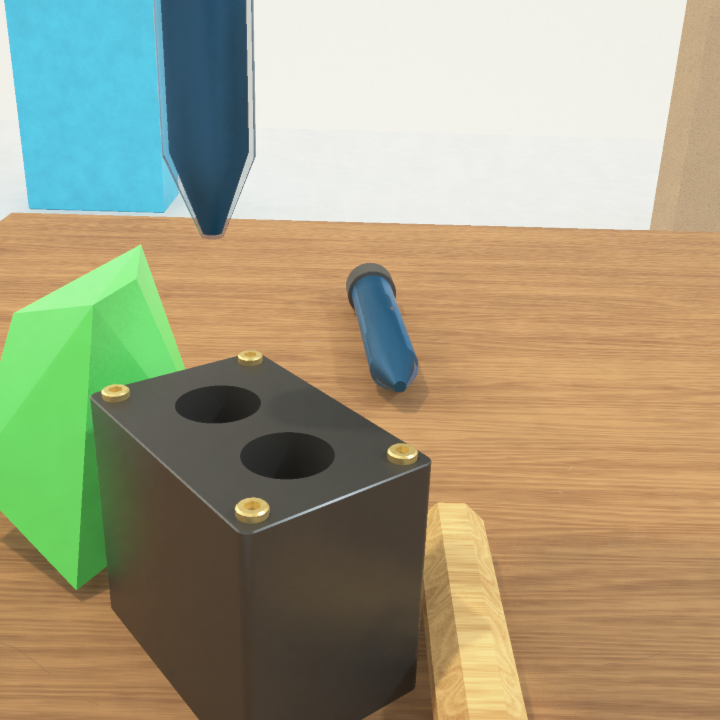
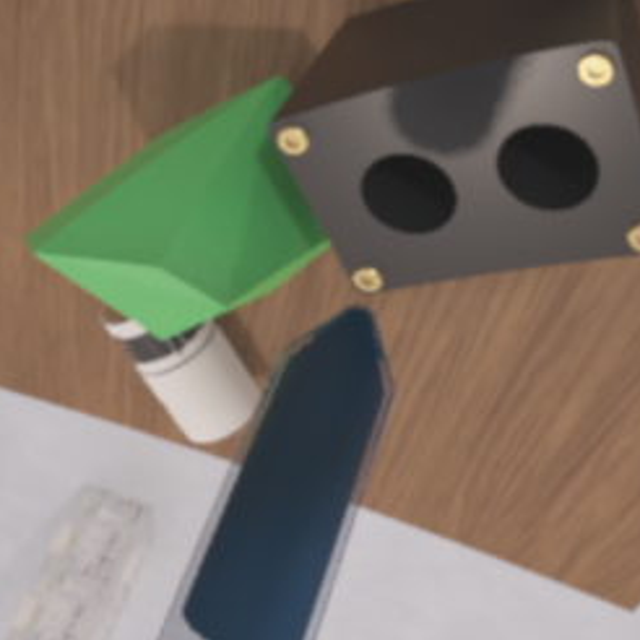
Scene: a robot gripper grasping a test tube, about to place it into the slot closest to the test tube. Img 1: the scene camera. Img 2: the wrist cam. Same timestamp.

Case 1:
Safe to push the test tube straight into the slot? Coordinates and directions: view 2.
Yes. It's lined up and straight, so push it straight in.
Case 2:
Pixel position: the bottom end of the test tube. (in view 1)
(212, 236)
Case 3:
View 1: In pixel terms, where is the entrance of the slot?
(218, 403)
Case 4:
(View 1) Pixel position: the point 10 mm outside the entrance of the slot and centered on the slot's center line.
(216, 367)
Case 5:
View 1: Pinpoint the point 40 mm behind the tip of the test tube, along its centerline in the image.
(205, 55)
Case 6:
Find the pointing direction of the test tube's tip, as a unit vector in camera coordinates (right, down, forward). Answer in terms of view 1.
[-0.03, 0.91, 0.41]
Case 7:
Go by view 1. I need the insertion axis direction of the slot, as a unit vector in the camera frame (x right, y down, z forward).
[-0.03, 0.92, 0.40]
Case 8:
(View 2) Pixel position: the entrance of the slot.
(408, 194)
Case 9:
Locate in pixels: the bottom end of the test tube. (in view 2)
(360, 313)
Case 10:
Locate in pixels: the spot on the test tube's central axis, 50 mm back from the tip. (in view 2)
(280, 523)
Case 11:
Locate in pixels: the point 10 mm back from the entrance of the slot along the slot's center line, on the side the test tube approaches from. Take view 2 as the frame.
(399, 218)
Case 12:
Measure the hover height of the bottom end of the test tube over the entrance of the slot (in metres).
0.0434 m
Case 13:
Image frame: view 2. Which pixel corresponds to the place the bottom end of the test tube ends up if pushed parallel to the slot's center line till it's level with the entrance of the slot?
(408, 194)
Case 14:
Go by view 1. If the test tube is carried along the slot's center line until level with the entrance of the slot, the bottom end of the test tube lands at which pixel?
(218, 403)
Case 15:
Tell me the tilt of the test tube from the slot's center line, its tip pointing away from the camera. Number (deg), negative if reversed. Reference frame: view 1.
0
